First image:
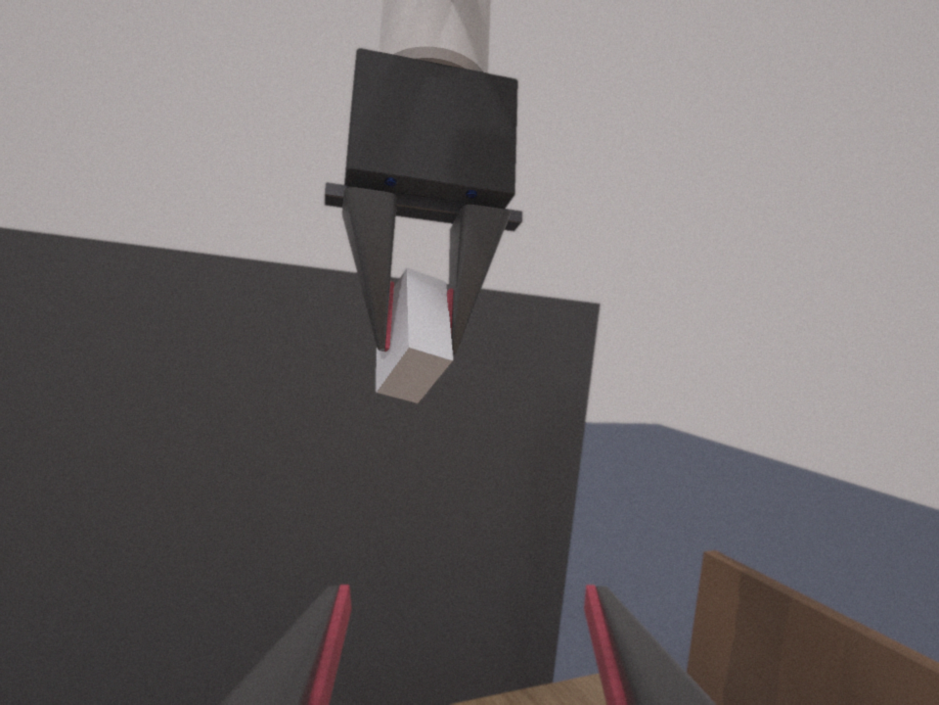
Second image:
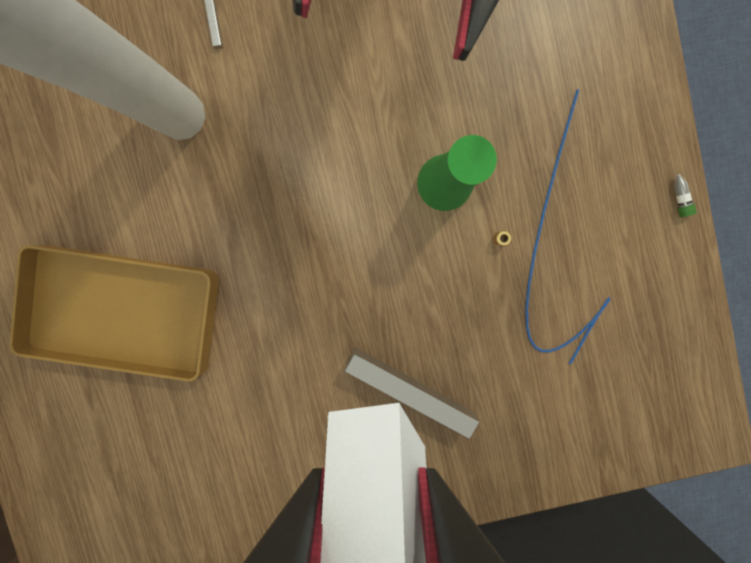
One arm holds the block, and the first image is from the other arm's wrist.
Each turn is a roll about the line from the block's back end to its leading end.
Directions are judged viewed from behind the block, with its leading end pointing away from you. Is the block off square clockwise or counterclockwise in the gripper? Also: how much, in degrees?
counterclockwise, 17°
